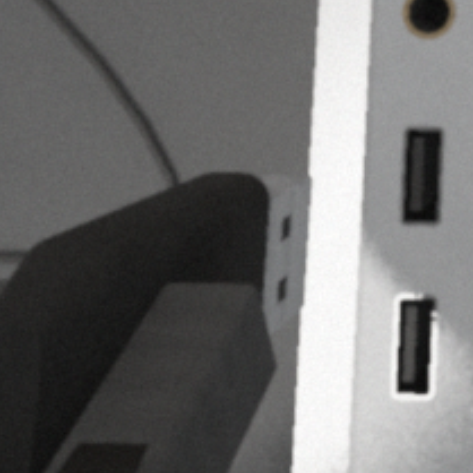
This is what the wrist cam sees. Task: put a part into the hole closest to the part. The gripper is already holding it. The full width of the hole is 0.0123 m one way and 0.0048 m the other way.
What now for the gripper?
Shift the part 4 mm toward the bottom of the picture. Then push it straight in.
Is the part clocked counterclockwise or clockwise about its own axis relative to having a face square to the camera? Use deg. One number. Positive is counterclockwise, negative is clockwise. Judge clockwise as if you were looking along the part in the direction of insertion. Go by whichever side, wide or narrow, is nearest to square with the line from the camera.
-33
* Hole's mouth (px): (422, 176)
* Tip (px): (287, 240)
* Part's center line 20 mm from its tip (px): (170, 315)
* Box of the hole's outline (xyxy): [402, 129, 441, 223]
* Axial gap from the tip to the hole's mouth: 42 mm
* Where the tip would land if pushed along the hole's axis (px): (421, 147)
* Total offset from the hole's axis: 4 mm
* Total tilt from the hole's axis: 1°
